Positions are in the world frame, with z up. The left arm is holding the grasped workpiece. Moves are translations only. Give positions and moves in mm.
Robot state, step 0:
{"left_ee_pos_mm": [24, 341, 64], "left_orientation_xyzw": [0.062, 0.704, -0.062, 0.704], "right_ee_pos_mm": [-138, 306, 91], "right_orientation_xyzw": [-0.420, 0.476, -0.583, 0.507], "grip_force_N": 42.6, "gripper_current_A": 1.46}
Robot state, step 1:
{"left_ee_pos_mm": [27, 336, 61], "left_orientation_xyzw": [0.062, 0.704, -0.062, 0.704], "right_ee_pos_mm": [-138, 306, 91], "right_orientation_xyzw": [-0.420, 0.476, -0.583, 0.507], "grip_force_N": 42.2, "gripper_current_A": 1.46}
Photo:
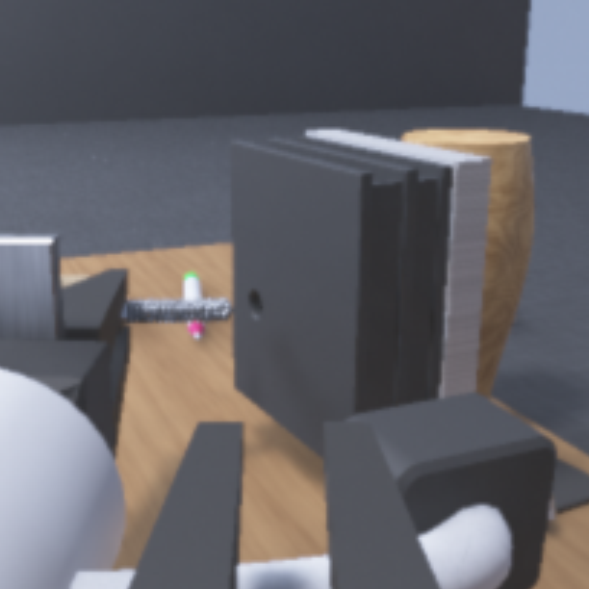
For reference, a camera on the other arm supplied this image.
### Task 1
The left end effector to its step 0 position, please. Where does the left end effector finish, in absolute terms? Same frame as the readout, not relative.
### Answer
[24, 341, 64]
